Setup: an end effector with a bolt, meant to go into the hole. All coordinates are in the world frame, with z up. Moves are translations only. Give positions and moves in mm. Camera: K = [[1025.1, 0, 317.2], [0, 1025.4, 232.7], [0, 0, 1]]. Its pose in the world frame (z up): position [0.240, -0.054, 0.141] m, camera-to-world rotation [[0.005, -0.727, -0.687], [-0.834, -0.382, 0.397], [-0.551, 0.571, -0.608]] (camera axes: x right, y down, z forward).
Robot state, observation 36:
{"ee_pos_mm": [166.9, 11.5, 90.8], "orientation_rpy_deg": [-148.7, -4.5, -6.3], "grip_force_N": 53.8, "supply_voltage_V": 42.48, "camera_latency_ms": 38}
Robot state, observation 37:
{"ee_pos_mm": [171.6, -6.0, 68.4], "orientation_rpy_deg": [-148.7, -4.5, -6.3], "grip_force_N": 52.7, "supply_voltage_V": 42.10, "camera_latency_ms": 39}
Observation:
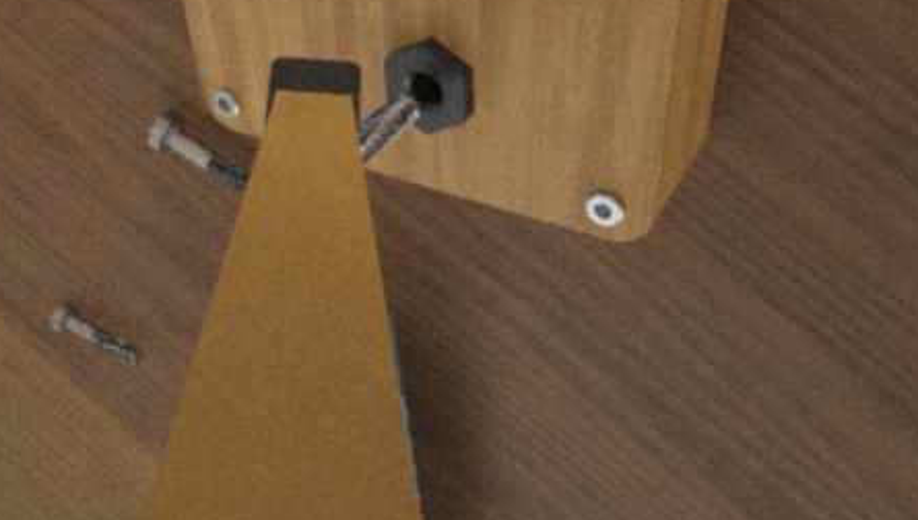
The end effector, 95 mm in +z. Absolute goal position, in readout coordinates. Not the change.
[171.6, -6.0, 163.4]
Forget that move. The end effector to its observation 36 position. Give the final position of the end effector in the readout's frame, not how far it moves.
[166.9, 11.5, 90.8]
